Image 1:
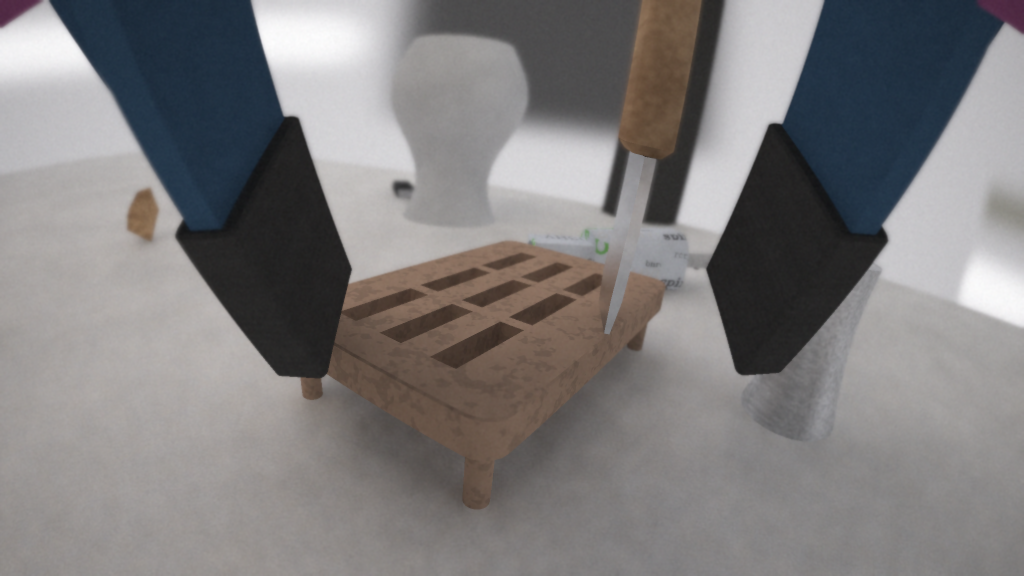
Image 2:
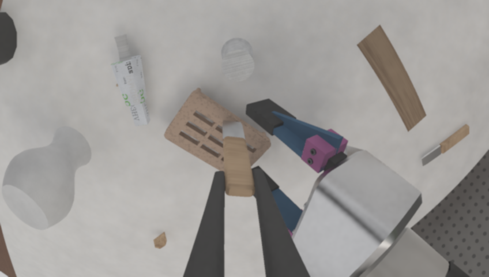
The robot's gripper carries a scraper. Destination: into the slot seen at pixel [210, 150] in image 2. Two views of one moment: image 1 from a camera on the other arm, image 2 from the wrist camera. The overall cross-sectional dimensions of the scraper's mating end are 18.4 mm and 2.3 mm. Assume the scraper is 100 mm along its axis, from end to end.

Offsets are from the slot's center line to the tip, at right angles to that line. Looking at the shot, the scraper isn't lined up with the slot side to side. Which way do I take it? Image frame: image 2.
Left
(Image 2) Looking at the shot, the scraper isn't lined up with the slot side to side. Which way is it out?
Right
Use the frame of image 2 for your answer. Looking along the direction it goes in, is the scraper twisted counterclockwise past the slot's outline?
Yes.
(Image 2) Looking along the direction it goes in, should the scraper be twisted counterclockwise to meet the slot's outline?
No.
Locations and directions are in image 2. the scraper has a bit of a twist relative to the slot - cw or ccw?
ccw
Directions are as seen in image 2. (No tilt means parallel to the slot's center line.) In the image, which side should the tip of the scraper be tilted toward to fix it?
Right
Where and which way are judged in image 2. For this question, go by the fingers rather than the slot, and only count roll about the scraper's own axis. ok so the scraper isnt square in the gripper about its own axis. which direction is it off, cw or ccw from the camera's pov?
cw
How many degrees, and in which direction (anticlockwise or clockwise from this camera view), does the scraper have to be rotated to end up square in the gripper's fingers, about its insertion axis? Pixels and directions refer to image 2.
11.9°, anticlockwise
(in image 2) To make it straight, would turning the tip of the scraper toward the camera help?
Yes
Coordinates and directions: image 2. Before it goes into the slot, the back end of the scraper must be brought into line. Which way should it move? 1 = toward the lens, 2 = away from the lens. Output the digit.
2
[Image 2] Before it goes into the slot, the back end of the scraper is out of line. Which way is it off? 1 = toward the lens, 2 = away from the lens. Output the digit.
1
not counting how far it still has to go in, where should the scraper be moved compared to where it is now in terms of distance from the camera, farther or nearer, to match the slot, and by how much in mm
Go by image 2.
farther, 35.7 mm
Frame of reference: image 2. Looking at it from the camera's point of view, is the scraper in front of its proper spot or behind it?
front
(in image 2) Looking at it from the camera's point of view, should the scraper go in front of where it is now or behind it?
behind
